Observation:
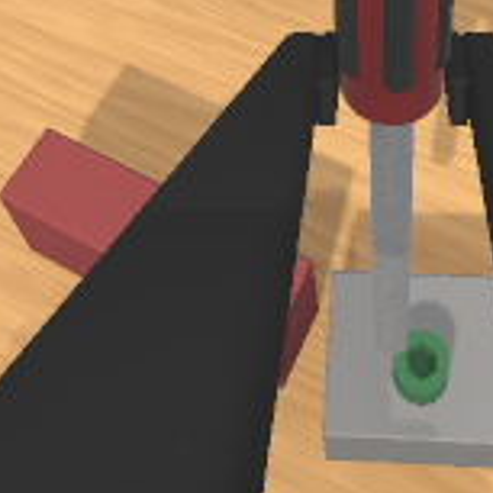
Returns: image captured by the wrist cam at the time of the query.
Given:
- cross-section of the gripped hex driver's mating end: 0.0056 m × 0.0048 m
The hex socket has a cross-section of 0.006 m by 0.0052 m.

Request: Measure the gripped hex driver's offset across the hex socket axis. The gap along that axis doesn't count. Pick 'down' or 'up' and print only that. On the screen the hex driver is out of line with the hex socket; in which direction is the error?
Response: down

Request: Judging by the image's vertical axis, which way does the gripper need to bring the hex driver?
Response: Up

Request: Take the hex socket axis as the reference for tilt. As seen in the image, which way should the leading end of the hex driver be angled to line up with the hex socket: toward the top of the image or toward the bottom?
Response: top

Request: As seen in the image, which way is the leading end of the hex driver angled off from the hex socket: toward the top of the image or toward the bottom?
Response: bottom

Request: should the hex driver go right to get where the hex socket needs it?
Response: yes

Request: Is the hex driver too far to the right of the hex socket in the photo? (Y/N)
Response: N

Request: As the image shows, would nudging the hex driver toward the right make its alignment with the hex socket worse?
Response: No
